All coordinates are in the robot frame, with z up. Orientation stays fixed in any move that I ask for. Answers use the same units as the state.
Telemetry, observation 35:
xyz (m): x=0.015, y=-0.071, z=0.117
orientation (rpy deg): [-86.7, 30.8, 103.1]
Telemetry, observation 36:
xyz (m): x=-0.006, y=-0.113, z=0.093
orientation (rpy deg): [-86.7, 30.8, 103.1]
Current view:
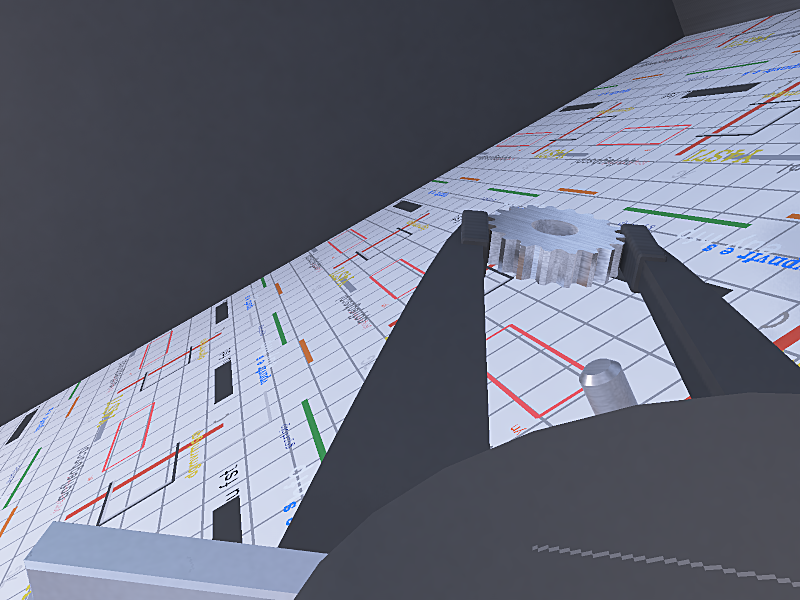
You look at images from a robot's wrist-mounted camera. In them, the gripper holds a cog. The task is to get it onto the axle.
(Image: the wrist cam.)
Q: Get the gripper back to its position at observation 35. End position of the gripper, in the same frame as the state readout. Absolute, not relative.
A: x=0.015, y=-0.071, z=0.117
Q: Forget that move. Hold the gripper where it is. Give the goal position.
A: x=-0.006, y=-0.113, z=0.093
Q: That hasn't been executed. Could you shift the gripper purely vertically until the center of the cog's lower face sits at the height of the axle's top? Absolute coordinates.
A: x=-0.006, y=-0.113, z=0.062
